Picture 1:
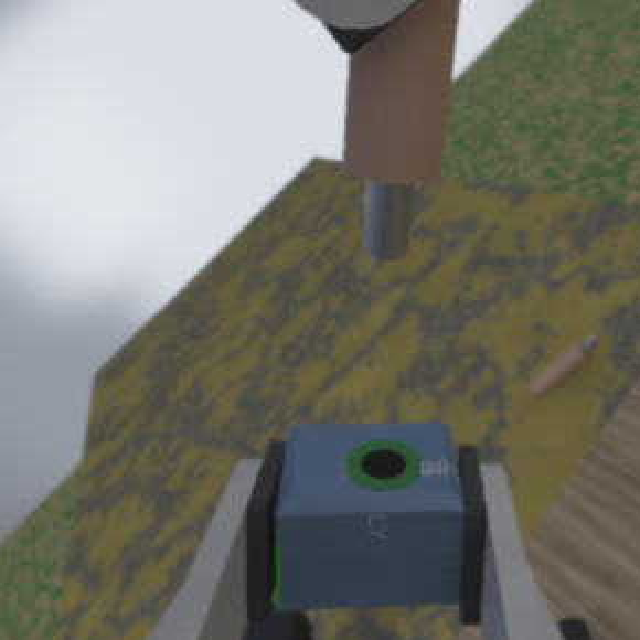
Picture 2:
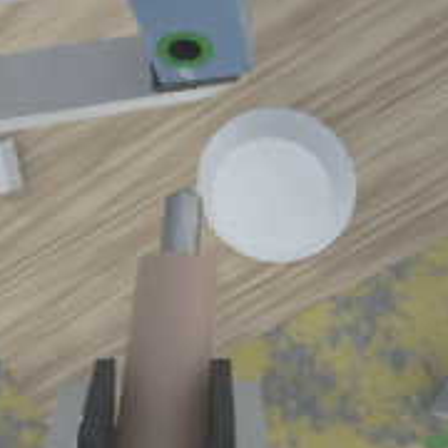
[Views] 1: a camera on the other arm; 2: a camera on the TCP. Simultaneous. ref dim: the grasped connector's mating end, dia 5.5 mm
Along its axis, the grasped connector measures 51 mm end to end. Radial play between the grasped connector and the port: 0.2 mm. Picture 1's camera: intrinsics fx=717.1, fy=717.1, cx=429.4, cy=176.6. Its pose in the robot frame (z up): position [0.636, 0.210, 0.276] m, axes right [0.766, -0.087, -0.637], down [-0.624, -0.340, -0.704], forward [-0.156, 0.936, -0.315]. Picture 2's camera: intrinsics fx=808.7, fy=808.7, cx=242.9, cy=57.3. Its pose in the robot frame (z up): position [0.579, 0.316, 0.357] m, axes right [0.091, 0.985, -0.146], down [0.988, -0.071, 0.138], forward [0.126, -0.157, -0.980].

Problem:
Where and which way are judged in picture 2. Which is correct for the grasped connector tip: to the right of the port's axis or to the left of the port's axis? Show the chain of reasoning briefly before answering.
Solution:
Leading end at (184, 195), port at (184, 50)
Gap along the axis ≈ 28.6 mm
Pushed straight in, it lands at (190, 46)
Its miss has a component of 5.3 px to the right
Scale that way ≈ 5.94 px/mm
Offset = 5.3 / 5.94 = 0.9 mm
=> Right
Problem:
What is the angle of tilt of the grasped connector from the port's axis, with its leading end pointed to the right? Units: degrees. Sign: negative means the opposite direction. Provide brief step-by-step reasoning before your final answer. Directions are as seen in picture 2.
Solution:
Leading end at (184, 195)
30 mm back along its center line: (164, 415)
If it were straight, that would be at (177, 411)
The difference has a component of 12.8 px to the left
At about 8.17 px/mm, that's 12.8 / 8.17 = 1.6 mm
Its back end leans asin(1.6 / 30) = 3° that way, so its leading end points to the right
=> 3
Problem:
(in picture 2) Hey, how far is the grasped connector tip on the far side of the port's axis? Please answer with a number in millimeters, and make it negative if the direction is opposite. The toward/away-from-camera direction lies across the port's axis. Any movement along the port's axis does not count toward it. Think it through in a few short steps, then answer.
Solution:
Picture 2: leading end at (184, 195), port at (184, 50)
Picture 1: leading end at (384, 253), port at (383, 464)
Let g be the gap along the axis, d the offset away from picture 2's camera, and s the offset to the right in picture 2
s ≈ 0.9 mm
In picture 2 it looks 21.2 mm out along the axis: 0.76 g + 0.65 d = 21.2
In picture 1 it looks -0.8 mm across the axis (right is positive): 0.98 d + 0.19 s = -0.8
Solving: g = 28.7 mm, d = -1.0 mm
=> -1.0
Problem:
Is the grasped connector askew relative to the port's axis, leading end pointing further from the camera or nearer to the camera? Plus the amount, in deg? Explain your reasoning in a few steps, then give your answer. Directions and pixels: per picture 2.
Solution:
If it were straight, the grasped connector would be seen about 60° from end-on
It's seen about 63° from end-on
Its back end leans 63 - 60 = 3° further from the camera, so its leading end points nearer to the camera
=> Nearer, 3 degrees
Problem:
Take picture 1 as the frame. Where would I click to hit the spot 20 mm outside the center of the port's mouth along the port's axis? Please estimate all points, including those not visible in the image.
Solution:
(389, 323)
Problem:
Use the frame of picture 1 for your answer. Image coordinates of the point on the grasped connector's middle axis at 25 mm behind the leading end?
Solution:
(402, 43)
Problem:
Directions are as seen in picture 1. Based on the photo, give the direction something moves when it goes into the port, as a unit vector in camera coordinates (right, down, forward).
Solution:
[-0.05, 0.96, 0.28]
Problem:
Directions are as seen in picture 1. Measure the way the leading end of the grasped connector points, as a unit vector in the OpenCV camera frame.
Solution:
[-0.10, 0.94, 0.33]
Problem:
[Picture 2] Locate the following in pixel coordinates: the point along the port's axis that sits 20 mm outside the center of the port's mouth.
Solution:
(180, 149)
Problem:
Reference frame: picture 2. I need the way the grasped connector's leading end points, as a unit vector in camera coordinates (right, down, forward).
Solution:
[0.04, -0.80, 0.60]
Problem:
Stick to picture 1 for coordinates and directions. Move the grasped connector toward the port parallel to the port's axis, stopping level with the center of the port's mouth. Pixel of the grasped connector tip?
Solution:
(377, 458)
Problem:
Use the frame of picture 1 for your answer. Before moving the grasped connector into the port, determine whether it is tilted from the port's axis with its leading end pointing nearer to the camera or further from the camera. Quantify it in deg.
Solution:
Further, 4 degrees
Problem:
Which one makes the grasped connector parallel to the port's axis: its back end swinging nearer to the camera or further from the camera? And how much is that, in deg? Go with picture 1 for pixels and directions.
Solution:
Further, 4 degrees
